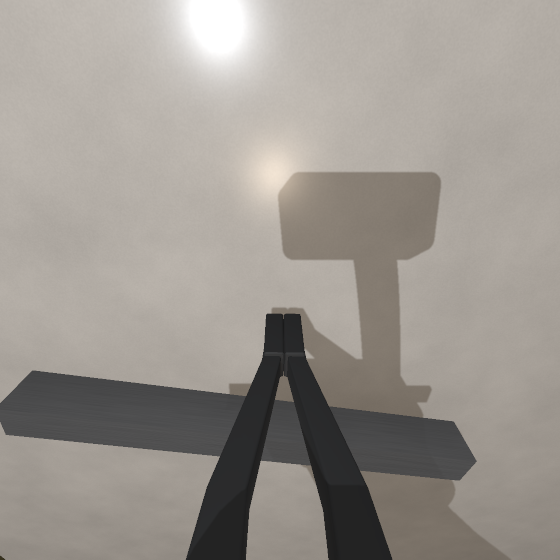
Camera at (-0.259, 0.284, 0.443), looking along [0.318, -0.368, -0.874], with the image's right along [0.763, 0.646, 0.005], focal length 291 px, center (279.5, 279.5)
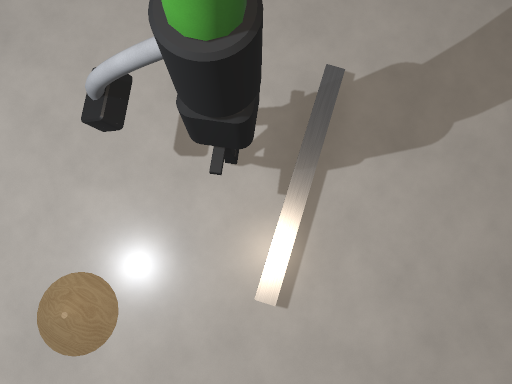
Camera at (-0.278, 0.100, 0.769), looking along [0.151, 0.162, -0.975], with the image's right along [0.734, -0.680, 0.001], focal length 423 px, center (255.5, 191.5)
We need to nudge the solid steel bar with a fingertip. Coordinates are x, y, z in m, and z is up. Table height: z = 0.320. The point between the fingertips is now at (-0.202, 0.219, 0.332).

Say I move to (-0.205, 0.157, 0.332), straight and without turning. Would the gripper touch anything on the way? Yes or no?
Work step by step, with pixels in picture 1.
Path of the gripper's tip: (283, 324) to (205, 390)
Height above the table: 0.012 m to 0.012 m
Nothing is in the way.
Answer: No

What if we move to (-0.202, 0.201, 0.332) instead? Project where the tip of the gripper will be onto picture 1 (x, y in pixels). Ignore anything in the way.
(259, 346)

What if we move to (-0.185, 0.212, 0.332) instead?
(299, 350)

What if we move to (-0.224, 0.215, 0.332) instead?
(241, 305)

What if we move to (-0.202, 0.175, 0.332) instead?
(229, 374)
